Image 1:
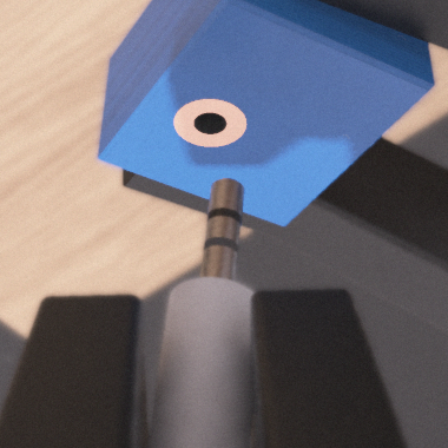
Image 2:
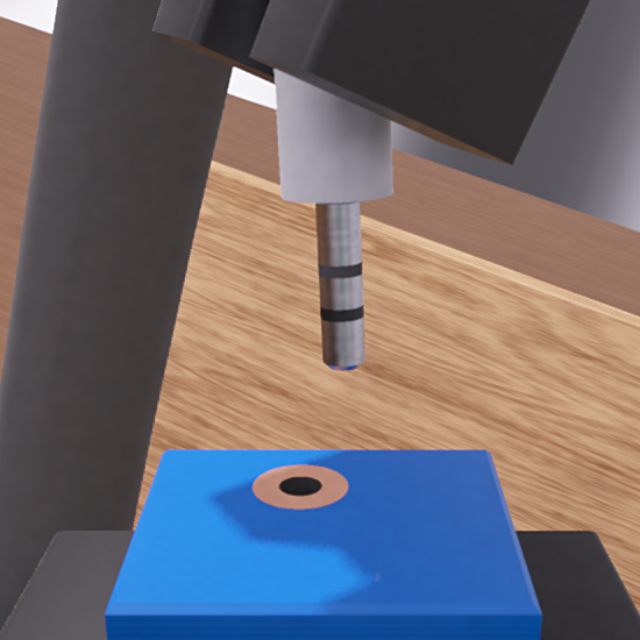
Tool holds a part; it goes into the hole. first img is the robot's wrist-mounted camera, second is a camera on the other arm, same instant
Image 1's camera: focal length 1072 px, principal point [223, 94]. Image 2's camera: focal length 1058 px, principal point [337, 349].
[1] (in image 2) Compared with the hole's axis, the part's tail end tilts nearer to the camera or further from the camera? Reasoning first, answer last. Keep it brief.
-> Tip at [344, 366]
20 mm back along its center line: [333, 116]
If it were straight, that would be at [344, 117]
The difference has a component of 2.3 px further from the camera
At about 1.75 px/mm, that's 2.3 / 1.75 = 1.3 mm
Its tail end leans asin(1.3 / 20) = 4° that way, so its tip points nearer to the camera
=> further
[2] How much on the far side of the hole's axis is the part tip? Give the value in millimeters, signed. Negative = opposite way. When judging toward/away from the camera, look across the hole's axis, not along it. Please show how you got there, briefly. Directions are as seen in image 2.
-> Image 2: tip at [344, 366], hole at [300, 486]
Image 1: tip at [228, 185], hole at [210, 123]
Let g be the gap along the axis, d the offset away from image 2's camera, and s the offset to the right in image 2
s ≈ 3.7 mm
In image 2 it looks 9.7 mm out along the axis: 0.89 g + 0.46 d - 0.01 s = 9.7
In image 1 it looks 2.1 mm across the axis (right is positive): -0.89 d + 0.46 s = 2.1
Solving: g = 11.2 mm, d = -0.4 mm
=> -0.4
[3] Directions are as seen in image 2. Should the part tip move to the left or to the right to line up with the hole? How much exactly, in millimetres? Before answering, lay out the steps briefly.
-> Tip at [344, 366], hole at [300, 486]
Gap along the axis ≈ 11.1 mm
Pushed straight in, it lands at [344, 488]
Its miss has a component of 43.5 px to the right
Scale that way ≈ 11.72 px/mm
Offset = 43.5 / 11.72 = 3.7 mm
=> 3.7 mm left
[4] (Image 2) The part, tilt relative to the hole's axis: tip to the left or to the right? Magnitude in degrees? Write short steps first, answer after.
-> Tip at [344, 366]
20 mm back along its center line: [333, 116]
If it were straight, that would be at [344, 117]
The difference has a component of 10.7 px to the left
At about 13.18 px/mm, that's 10.7 / 13.18 = 0.8 mm
Its tail end leans asin(0.8 / 20) = 2° that way, so its tip points to the right
=> 2 deg right
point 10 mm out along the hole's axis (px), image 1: [207, 194]
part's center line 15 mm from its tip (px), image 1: [213, 312]
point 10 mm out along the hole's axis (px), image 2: [299, 377]
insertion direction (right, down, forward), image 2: [0.00, 0.94, 0.34]
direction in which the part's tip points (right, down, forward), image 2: [0.04, 0.96, 0.28]
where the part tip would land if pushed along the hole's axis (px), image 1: [229, 105]
